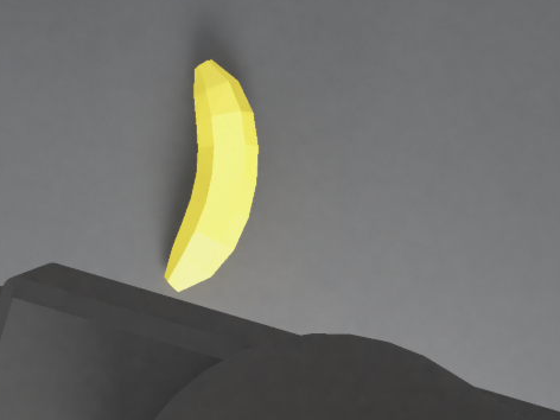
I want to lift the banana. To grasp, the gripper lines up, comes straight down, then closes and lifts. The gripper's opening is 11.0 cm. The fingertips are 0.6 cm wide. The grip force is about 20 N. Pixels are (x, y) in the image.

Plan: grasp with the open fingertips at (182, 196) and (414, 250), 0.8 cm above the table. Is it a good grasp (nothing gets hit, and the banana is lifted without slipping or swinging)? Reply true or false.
true
